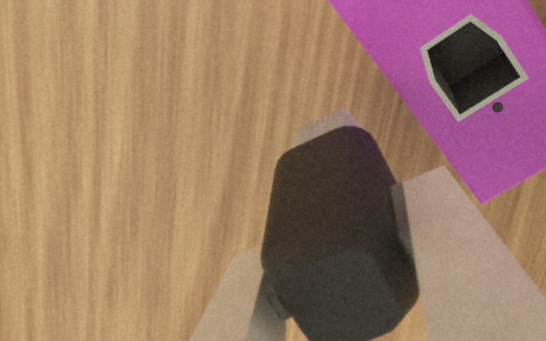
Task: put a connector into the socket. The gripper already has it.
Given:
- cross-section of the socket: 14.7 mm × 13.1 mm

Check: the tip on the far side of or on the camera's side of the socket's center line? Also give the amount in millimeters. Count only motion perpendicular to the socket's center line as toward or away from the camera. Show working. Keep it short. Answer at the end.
Tip at [337, 150], socket at [469, 66]
Gap along the axis ≈ 11.4 mm
Pushed straight in, it lands at [337, 122]
Its miss has a component of 28.1 px away from the camera
Scale that way ≈ 4.84 px/mm
Offset = 28.1 / 4.84 = 5.8 mm
So: 5.8 mm to the far side
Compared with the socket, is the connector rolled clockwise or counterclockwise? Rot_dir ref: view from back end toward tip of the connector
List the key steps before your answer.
Across its tip, its midline runs from [306, 164] to [369, 135]
Matched to the socket, that would run from [309, 168] to [366, 130]
So it's rolled about 10° clockwise
So: Clockwise
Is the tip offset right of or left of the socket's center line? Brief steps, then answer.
Tip at [337, 150], socket at [469, 66]
Gap along the axis ≈ 11.4 mm
Pushed straight in, it lands at [337, 122]
Its miss has a component of 140.2 px left
Scale that way ≈ 5.34 px/mm
Offset = 140.2 / 5.34 = 26.3 mm
So: Left
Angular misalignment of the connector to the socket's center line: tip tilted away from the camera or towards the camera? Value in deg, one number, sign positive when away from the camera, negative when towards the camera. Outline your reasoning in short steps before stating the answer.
Tip at [337, 150]
30 mm back along its center line: [340, 235]
If it were straight, that would be at [337, 249]
The difference has a component of 13.5 px towards the camera
At about 5.93 px/mm, that's 13.5 / 5.93 = 2.3 mm
Its back end leans asin(2.3 / 30) = 4° that way, so its tip points away from the camera
So: 4
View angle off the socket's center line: 24 deg
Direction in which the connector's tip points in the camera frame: [0.01, -0.39, 0.92]
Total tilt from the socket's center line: 5 deg
